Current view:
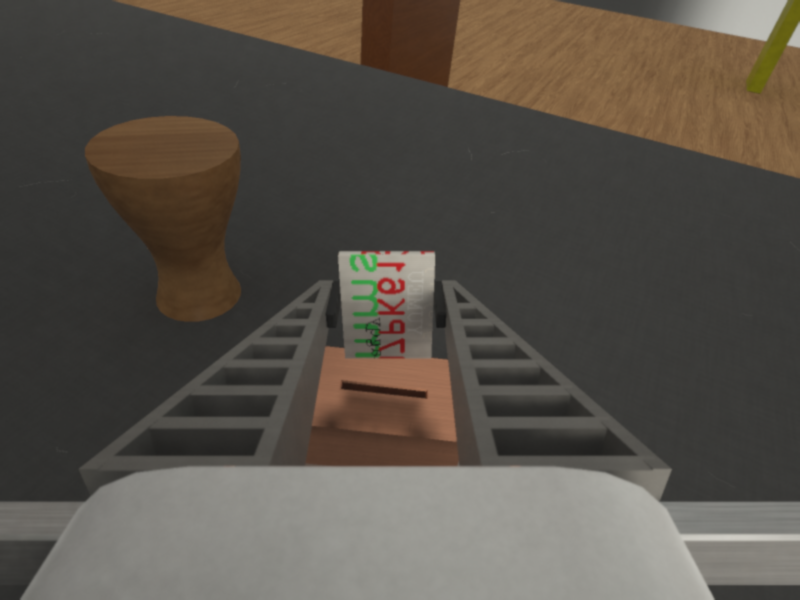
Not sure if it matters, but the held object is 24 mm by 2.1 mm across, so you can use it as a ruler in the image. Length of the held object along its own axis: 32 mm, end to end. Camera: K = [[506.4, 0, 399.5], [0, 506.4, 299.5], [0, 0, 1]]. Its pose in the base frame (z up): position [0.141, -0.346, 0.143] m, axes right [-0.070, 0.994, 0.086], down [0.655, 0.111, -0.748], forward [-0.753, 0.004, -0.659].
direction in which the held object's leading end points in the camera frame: [0.00, 0.87, 0.50]
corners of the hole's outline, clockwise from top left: [342, 381], [426, 390], [425, 397], [340, 388]
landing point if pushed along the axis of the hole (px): [385, 379]
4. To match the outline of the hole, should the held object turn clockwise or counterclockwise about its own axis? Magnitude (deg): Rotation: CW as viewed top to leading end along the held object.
3.5° clockwise
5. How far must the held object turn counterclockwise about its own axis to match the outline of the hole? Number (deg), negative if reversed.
-3.5
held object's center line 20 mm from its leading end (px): [387, 294]
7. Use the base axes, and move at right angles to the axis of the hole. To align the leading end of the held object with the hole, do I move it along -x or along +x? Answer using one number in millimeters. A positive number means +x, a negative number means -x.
4
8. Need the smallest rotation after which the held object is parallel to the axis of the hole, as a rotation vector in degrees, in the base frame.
[-6, 11, 0]
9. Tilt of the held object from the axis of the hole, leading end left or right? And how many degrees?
5.5° right
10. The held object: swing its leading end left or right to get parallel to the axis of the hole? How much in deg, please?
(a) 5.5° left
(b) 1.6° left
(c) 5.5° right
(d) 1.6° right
a
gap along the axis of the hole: 10 mm
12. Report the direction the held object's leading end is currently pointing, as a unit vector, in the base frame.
[0.19, 0.10, -0.98]
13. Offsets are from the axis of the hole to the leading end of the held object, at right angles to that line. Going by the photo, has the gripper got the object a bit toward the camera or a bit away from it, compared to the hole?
A bit away from the camera, 4 mm.
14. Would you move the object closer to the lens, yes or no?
Yes
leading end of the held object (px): [388, 356]
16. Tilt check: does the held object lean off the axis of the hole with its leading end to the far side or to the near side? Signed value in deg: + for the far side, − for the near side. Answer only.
-11.0
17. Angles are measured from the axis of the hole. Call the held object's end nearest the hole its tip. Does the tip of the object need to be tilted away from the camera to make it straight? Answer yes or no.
yes
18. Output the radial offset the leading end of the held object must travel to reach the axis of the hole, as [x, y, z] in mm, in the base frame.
[3.8, -0.2, 0.0]
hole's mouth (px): [383, 389]
